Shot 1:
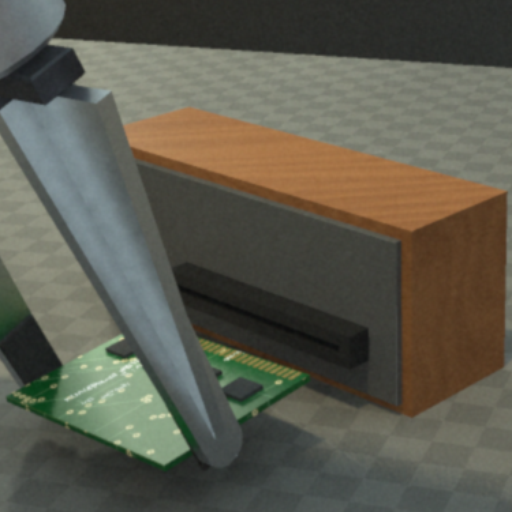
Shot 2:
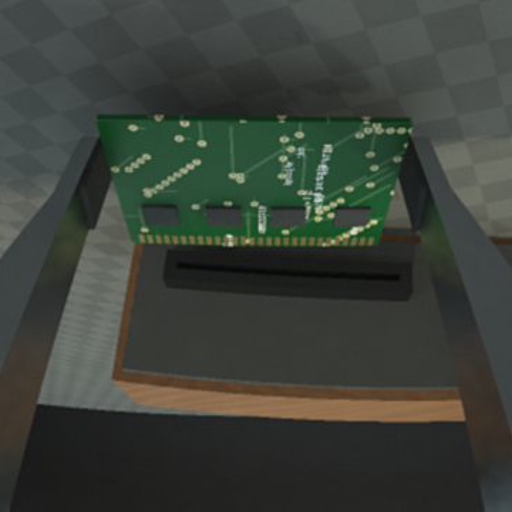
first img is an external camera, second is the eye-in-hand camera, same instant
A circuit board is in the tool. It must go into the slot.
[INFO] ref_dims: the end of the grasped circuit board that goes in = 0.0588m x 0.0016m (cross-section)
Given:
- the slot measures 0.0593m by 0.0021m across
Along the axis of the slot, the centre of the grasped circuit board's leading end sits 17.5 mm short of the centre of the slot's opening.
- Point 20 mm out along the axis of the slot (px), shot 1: (194, 342)
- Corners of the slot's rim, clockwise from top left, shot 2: (178, 261), (398, 273), (398, 280), (177, 268)
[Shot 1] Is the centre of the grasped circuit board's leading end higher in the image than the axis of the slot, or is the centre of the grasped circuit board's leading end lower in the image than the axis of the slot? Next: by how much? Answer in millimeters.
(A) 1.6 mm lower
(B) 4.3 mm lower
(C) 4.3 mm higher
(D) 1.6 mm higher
B
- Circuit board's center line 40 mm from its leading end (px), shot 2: (253, 131)
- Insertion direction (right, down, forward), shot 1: [0.67, -0.25, 0.70]
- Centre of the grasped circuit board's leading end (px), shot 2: (254, 243)
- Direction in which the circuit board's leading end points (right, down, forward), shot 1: [0.67, -0.35, 0.65]
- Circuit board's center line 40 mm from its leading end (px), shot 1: (93, 424)
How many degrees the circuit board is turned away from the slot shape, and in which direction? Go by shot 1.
4° counterclockwise
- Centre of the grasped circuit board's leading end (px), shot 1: (225, 348)
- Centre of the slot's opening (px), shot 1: (253, 317)
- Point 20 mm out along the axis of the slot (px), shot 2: (290, 240)
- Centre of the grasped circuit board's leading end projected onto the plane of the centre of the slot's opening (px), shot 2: (256, 270)
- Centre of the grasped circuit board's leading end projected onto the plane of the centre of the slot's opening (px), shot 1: (277, 325)
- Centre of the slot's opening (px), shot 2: (288, 272)
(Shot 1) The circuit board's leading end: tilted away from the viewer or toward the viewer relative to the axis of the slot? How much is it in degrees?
Toward, 4°
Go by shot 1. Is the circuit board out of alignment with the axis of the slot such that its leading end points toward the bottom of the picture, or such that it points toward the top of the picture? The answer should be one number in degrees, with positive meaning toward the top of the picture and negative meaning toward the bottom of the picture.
5
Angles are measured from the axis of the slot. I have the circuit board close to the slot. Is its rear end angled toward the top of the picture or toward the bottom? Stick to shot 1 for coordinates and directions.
Bottom
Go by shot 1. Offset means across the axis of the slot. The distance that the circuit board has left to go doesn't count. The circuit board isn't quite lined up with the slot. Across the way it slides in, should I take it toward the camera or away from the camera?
away
